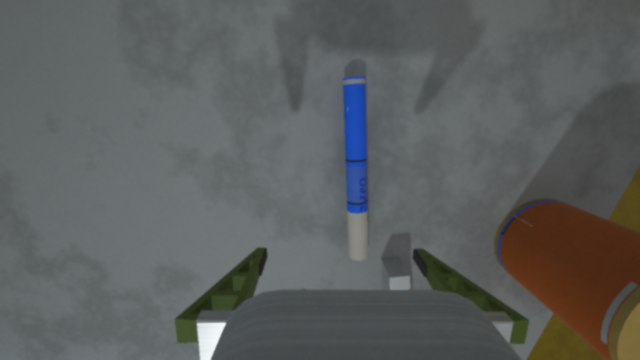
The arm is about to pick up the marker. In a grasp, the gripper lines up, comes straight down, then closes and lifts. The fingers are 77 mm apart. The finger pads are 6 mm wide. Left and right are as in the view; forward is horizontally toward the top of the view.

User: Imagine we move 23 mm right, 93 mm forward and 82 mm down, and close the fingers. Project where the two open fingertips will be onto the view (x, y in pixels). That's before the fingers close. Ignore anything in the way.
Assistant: (312, 78) and (419, 80)

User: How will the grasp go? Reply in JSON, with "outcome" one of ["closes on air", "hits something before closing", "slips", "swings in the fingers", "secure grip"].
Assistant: {"outcome": "secure grip"}

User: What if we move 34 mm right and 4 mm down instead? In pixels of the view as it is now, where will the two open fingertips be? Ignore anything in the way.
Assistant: (331, 248) and (472, 249)

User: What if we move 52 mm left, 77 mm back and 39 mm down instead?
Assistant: (207, 325) and (316, 326)
